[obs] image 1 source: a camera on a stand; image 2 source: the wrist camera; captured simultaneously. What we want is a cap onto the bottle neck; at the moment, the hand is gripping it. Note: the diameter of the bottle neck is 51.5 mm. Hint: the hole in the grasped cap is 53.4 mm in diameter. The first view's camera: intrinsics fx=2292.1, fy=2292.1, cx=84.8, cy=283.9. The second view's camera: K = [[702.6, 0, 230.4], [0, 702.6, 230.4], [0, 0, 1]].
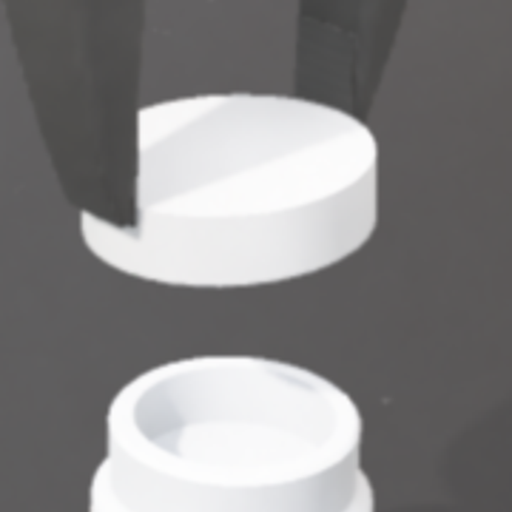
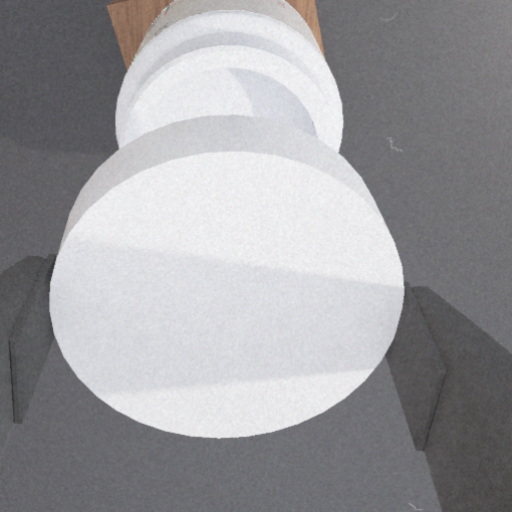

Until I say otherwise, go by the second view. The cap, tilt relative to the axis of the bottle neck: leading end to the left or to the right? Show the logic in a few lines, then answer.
Leading end at (224, 263)
10 mm back along its center line: (227, 296)
If it were straight, that would be at (224, 293)
The difference has a component of 3.1 px to the right
At about 5.88 px/mm, that's 3.1 / 5.88 = 0.5 mm
Its tail end leans asin(0.5 / 10) = 3° that way, so its leading end points to the left
So: left
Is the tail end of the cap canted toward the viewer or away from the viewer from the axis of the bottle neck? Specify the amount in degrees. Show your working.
Leading end at (224, 263)
10 mm back along its center line: (227, 296)
If it were straight, that would be at (224, 293)
The difference has a component of 2.6 px away from the viewer
At about 4.95 px/mm, that's 2.6 / 4.95 = 0.5 mm
Its tail end leans asin(0.5 / 10) = 3° that way, so its leading end points toward the viewer
So: 3° away
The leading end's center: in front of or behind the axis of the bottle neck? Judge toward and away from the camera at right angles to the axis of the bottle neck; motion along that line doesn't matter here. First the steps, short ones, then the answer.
The second view: leading end at (224, 263), bottle neck at (229, 157)
The first view: leading end at (228, 220), bottle neck at (234, 415)
Let g be the gap along the axis, d the offset away from the second view's camera, and s the offset to the right in the second view
s ≈ -0.7 mm
In the second view it looks 19.4 mm out along the axis: 0.37 g + 0.93 d + 0.01 s = 19.4
In the first view it looks 38.6 mm out along the axis: 0.87 g + 0.31 d - 0.39 s = 38.6
Solving: g = 42.7 mm, d = 3.9 mm
So: behind
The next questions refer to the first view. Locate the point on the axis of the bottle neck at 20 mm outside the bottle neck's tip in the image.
(237, 329)
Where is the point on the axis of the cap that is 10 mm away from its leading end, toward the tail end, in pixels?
(226, 174)
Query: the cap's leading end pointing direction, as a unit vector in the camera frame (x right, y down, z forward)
[0.07, 0.89, 0.45]
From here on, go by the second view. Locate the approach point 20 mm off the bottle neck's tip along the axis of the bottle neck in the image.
(228, 192)
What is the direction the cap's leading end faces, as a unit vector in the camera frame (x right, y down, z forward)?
[-0.05, -0.51, 0.86]
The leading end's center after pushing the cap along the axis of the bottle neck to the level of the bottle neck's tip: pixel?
(226, 172)
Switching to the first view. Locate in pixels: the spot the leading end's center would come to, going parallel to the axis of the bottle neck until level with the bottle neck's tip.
(222, 407)
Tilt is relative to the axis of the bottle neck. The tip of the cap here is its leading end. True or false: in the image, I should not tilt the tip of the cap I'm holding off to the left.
False
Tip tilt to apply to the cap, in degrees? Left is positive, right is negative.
+4°
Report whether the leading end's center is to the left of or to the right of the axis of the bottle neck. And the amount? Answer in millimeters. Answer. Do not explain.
2.5 mm left
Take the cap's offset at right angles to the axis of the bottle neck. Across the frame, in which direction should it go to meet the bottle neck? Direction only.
right
